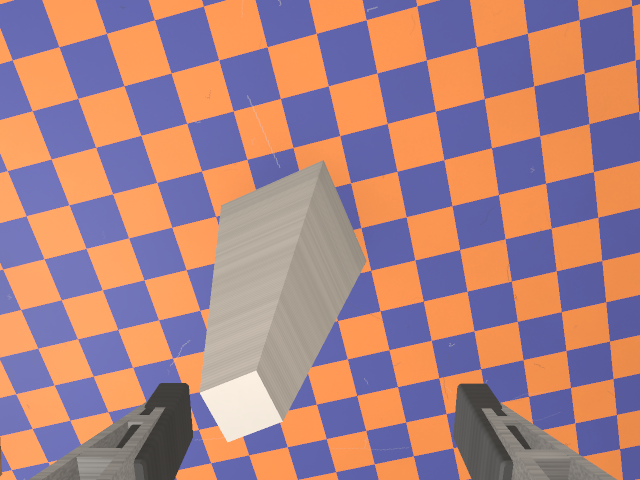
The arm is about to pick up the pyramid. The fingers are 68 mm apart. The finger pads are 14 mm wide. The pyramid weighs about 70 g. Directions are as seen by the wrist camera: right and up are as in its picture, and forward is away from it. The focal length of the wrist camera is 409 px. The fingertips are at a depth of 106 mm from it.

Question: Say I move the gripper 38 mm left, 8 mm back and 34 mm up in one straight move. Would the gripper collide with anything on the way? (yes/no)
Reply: yes

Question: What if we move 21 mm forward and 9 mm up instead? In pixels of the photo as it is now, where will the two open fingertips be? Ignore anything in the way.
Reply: [213, 353] and [431, 353]

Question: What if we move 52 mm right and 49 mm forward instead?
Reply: [369, 356] and [550, 357]
